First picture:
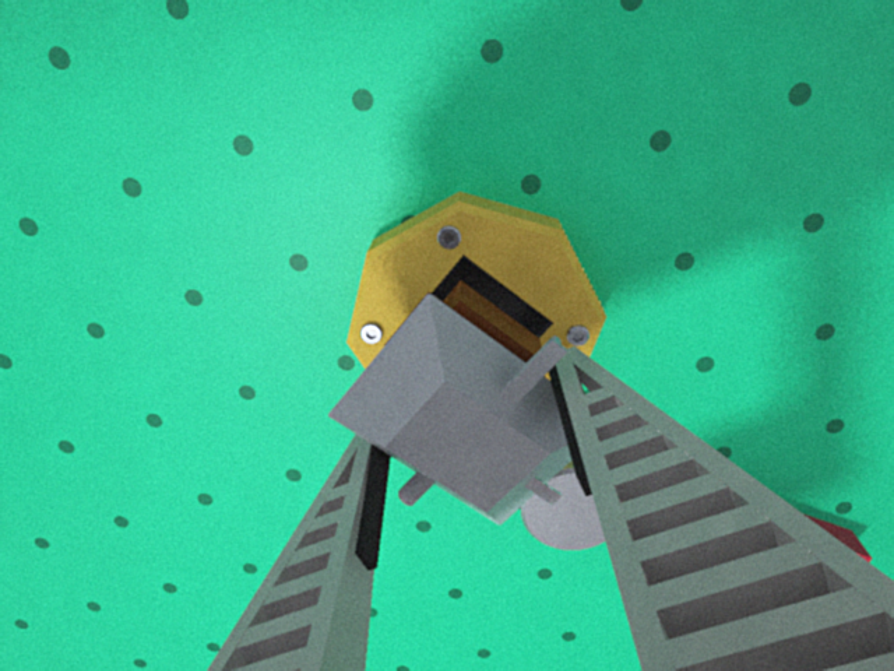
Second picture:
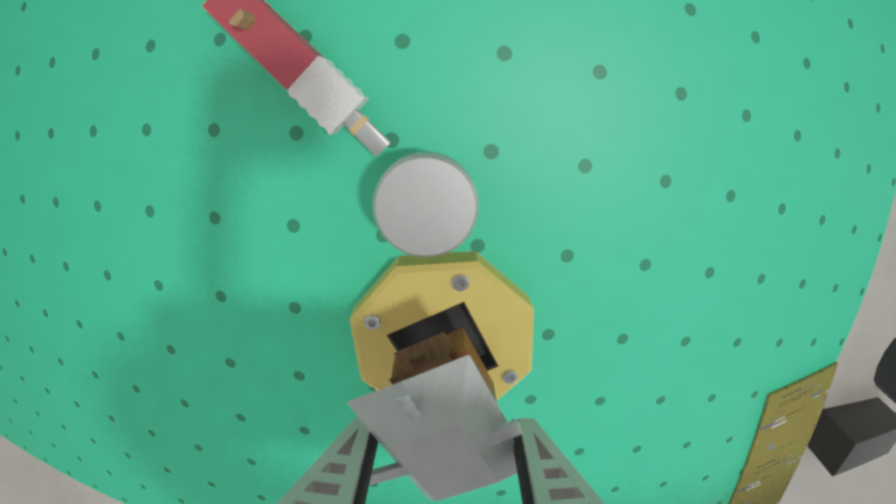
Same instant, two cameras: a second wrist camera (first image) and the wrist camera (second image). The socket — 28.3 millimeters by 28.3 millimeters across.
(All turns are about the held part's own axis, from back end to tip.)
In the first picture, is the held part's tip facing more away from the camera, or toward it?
Away
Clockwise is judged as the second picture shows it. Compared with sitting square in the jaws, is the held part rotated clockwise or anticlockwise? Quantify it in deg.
27.2° anticlockwise
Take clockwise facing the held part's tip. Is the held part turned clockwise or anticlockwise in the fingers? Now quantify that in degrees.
27.2° clockwise
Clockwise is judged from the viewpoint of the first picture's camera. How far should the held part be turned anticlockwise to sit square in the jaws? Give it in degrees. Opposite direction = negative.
-27.2
